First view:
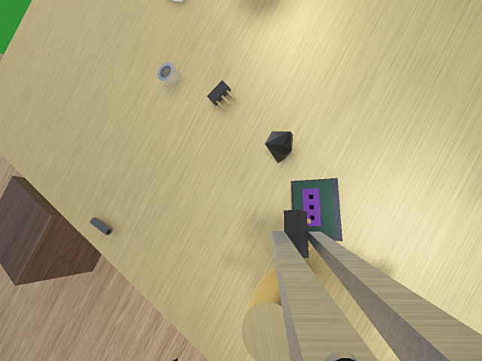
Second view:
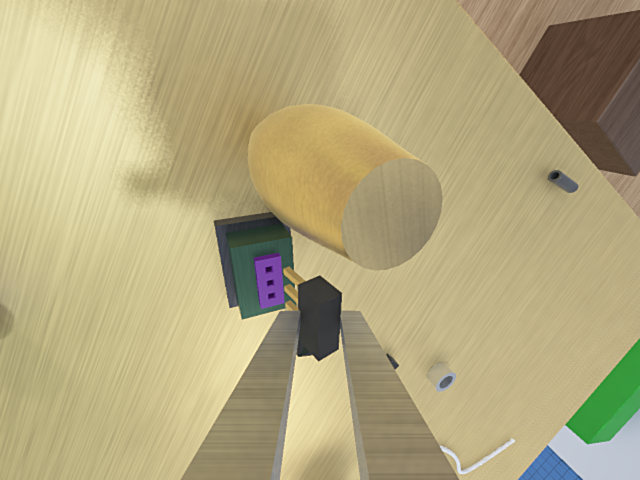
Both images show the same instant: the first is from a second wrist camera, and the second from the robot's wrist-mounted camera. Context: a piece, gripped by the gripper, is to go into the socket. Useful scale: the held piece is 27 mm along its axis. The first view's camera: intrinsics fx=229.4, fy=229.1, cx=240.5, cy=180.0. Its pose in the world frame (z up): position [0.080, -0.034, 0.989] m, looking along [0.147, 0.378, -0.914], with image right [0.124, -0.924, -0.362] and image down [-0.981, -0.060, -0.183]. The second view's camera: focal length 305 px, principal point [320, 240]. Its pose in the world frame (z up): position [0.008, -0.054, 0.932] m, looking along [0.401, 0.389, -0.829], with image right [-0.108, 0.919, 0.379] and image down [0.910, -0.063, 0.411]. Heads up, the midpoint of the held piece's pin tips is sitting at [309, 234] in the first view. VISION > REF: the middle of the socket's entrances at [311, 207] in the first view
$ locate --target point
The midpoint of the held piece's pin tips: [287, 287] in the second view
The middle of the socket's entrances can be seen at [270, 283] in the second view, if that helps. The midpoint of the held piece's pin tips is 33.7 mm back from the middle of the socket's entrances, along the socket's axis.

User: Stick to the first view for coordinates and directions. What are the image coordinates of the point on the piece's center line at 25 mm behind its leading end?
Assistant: [292, 233]
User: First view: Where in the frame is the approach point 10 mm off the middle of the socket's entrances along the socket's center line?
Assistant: [310, 206]
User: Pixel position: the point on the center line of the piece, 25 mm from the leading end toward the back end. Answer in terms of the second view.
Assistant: [327, 326]
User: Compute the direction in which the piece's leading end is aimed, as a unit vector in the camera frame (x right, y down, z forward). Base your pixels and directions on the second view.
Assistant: [-0.60, -0.40, 0.70]
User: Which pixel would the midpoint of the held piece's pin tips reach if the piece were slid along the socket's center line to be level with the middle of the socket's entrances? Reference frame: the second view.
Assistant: [266, 249]
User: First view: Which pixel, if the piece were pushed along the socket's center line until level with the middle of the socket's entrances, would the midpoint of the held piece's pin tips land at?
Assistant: [313, 233]
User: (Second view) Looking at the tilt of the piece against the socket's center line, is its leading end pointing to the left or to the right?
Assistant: left
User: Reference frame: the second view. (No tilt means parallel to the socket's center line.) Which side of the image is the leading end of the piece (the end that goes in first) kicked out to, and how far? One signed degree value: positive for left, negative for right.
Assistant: 13°
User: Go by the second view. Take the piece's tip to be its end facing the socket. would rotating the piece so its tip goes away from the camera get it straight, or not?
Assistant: yes
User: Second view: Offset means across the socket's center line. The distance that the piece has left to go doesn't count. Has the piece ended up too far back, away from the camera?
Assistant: No
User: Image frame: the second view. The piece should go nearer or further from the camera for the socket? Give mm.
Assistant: Further, 18.8 mm.
